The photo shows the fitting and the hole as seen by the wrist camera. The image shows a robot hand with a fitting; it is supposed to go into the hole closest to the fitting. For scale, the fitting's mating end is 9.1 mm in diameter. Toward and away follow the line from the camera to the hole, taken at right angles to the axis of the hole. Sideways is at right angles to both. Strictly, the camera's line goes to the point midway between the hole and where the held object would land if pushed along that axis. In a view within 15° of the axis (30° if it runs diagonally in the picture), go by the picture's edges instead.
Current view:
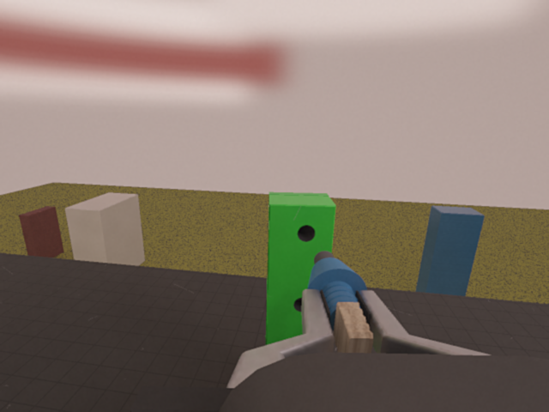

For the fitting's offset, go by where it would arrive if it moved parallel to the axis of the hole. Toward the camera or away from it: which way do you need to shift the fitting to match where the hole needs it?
Toward
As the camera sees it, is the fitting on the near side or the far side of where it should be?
the far side
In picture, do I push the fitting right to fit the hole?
No
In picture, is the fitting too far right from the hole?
Yes
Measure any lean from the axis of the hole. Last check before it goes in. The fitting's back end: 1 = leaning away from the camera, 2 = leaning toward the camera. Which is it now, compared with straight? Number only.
1
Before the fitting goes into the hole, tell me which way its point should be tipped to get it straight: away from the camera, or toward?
Away
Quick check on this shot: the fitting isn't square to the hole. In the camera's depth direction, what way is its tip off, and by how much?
Toward the camera, 2°
